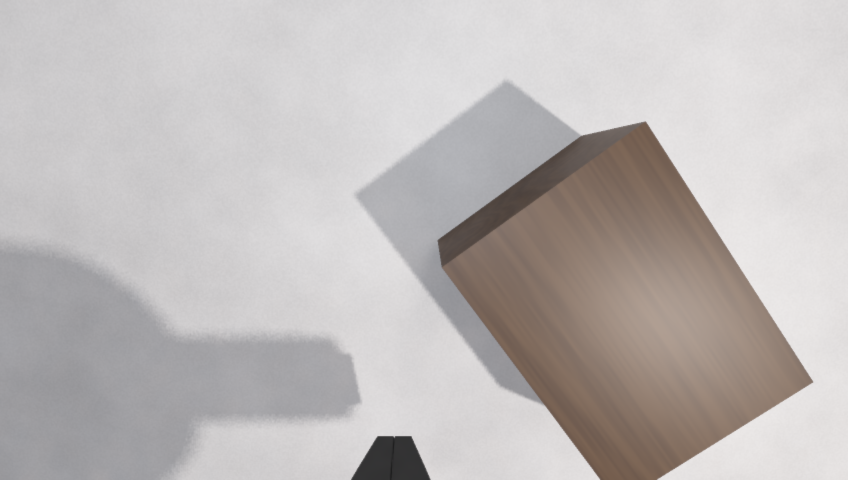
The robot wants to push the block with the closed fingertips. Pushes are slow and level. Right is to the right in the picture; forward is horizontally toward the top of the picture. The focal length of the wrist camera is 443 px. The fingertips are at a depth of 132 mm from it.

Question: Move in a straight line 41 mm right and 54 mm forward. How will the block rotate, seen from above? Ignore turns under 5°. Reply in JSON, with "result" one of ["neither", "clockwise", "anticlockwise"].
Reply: {"result": "clockwise"}

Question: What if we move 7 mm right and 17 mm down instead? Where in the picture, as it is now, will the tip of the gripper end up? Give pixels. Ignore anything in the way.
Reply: (421, 422)
